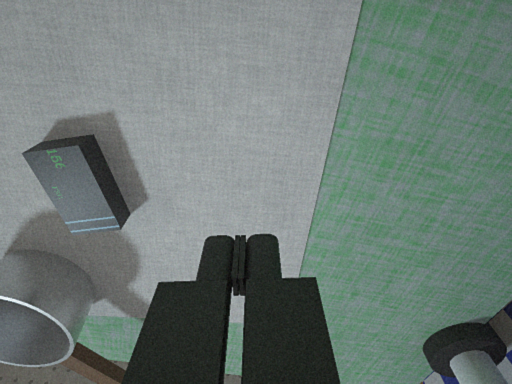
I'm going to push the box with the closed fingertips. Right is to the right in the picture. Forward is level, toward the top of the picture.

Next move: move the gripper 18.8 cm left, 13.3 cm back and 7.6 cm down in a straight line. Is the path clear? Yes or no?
No
